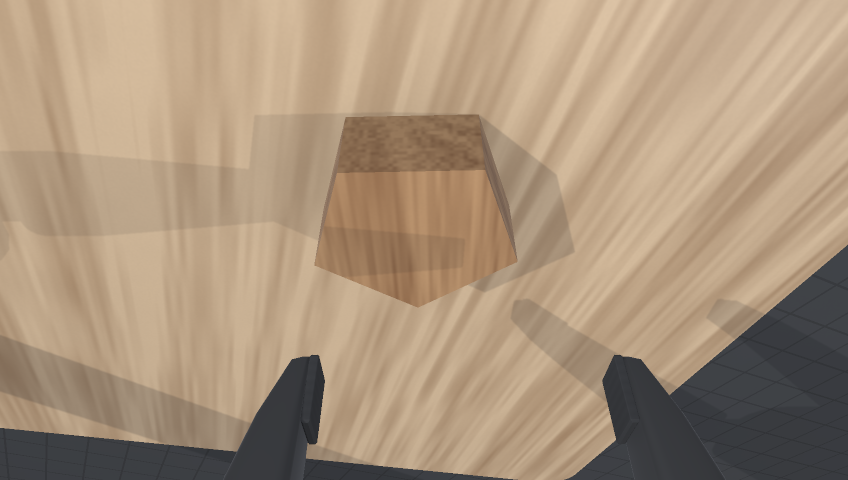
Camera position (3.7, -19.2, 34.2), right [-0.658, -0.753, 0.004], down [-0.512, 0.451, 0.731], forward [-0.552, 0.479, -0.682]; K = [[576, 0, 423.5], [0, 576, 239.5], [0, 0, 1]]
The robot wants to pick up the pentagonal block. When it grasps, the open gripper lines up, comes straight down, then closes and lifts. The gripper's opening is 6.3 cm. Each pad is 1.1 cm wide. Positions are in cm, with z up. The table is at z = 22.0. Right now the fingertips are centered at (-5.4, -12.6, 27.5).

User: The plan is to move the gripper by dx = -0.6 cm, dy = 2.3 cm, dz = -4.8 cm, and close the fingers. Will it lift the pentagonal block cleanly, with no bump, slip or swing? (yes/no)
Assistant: no
